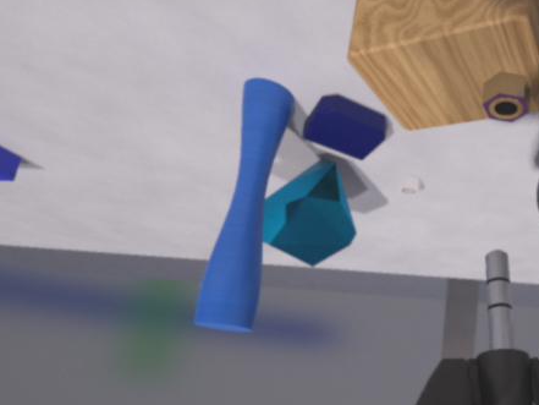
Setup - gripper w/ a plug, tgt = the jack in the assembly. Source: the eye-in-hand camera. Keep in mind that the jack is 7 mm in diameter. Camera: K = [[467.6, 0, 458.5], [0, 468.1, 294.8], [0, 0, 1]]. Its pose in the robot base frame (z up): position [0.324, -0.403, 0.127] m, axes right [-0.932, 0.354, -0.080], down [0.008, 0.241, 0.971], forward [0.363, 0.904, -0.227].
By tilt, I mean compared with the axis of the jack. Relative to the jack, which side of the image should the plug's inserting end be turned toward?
Right
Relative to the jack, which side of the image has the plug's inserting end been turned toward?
Left
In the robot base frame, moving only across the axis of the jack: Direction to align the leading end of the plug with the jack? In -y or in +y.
-y
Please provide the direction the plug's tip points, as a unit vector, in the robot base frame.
[0.17, 0.18, -0.97]
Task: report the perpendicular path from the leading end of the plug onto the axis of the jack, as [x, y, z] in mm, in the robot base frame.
[-0.3, -1.1, 0.0]
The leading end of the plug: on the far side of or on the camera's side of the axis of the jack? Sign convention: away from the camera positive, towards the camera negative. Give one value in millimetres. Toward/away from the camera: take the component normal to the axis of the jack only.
1
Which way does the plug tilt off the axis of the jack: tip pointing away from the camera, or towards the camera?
away
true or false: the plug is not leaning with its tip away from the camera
false
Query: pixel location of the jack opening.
(505, 108)
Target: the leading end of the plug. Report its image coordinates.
(496, 253)
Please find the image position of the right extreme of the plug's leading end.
(504, 253)
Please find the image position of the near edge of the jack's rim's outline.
(506, 101)
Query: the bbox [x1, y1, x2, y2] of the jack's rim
[494, 101, 517, 115]
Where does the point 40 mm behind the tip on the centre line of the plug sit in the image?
(504, 397)
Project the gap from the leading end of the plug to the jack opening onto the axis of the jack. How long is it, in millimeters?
45 mm
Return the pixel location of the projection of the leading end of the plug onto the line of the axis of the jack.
(496, 252)
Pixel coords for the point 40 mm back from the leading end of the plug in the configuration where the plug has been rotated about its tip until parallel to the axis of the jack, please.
(486, 401)
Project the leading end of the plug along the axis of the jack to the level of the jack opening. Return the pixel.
(505, 110)
